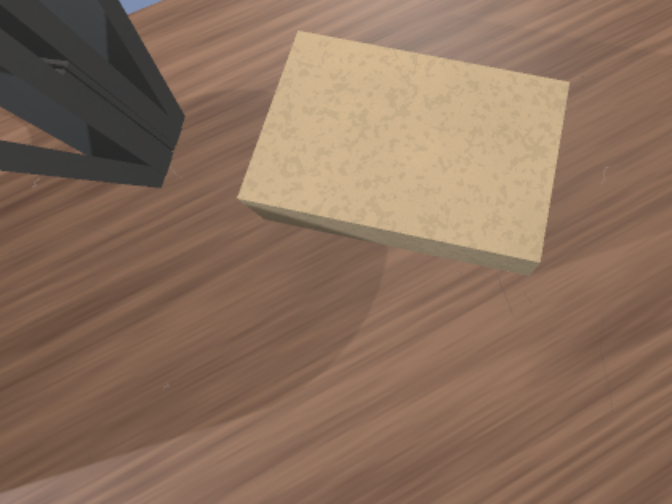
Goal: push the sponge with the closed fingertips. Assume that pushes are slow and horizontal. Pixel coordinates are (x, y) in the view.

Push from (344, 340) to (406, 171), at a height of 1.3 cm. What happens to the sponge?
It slides along with almost no turn.
